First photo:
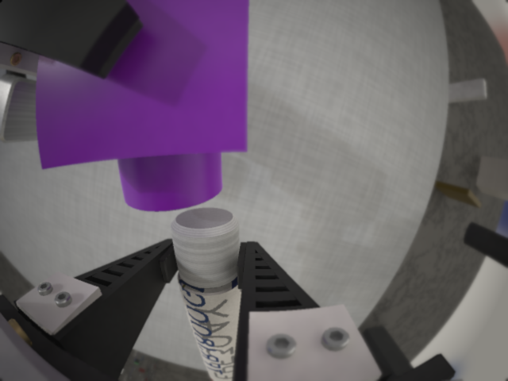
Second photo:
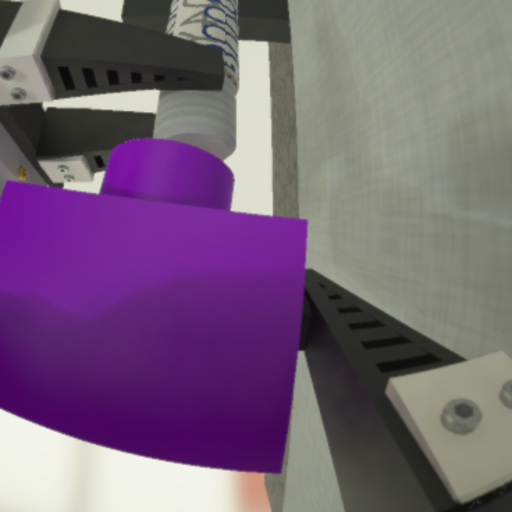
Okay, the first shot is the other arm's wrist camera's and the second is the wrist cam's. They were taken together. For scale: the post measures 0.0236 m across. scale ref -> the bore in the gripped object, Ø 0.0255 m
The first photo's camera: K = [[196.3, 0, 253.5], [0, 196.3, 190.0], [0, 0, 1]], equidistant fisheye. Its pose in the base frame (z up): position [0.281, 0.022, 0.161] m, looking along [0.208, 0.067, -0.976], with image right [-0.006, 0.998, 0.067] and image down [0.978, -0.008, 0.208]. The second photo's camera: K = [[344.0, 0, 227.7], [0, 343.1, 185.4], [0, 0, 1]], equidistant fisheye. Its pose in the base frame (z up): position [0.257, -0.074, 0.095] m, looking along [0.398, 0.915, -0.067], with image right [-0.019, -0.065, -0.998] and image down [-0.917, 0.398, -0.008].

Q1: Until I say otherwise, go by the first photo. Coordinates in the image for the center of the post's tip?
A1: [204, 216]
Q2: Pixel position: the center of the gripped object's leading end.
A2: [173, 189]
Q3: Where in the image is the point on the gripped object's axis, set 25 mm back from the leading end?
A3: [166, 106]
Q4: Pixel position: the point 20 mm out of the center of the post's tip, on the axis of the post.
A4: [201, 156]
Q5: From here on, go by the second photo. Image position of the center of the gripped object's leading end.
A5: [171, 171]
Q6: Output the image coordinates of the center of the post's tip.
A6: [194, 151]
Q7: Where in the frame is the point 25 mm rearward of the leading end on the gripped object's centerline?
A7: [151, 273]
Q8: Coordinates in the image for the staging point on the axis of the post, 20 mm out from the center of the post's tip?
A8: [190, 220]
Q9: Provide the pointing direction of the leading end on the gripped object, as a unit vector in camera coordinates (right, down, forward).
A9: [0.12, -0.90, 0.41]
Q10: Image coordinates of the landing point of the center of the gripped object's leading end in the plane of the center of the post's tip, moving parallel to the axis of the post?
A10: [174, 135]
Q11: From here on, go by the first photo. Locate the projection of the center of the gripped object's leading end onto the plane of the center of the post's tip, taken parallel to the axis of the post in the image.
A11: [176, 221]
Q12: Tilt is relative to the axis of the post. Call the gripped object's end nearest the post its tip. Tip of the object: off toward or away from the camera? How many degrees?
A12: Away, 7°
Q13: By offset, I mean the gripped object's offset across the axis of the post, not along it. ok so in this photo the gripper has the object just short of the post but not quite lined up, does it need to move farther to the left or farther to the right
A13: farther to the right
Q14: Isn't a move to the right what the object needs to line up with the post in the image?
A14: Yes
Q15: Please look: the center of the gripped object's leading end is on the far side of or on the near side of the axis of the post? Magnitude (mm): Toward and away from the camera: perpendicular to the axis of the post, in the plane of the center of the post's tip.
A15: 2.3 mm to the near side
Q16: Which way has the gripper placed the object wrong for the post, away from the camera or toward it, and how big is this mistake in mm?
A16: Toward the camera, 2.3 mm.
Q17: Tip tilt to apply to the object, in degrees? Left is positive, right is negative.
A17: +2°
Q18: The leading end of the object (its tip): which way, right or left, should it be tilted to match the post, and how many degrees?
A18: Left, 2°
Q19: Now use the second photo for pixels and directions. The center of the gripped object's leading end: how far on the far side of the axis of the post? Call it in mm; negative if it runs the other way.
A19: -8.0
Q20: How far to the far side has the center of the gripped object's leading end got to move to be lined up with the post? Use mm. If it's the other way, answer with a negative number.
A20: +8.0
